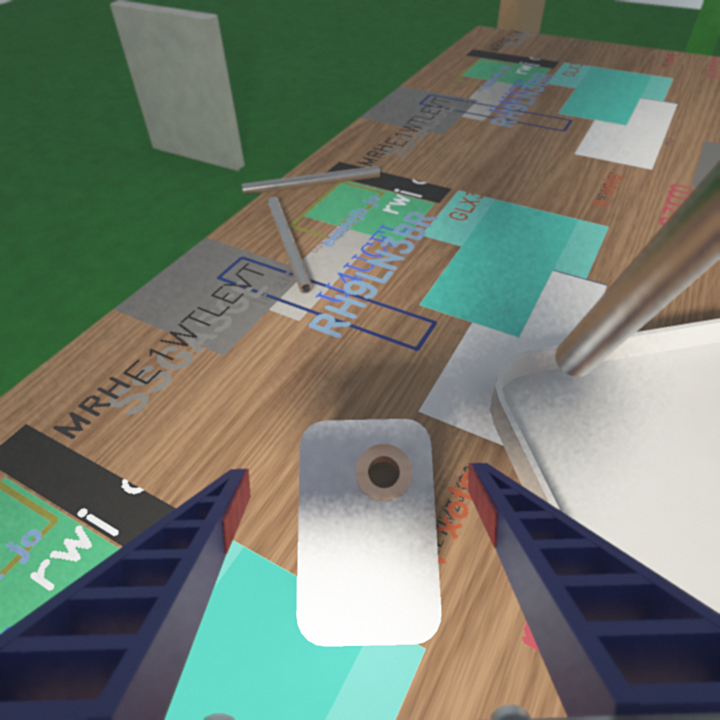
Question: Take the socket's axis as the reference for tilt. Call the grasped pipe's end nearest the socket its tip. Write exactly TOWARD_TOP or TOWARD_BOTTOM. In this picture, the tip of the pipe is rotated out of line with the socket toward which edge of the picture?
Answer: TOWARD_BOTTOM
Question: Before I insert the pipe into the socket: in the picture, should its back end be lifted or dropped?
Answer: Dropped
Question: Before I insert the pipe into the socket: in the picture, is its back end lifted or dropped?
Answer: Lifted
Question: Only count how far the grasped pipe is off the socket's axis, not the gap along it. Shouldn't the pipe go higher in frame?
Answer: No
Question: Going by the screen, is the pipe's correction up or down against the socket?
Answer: The correction is down on the screen.
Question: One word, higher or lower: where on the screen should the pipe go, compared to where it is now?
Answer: lower
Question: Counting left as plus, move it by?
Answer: 35.4 mm
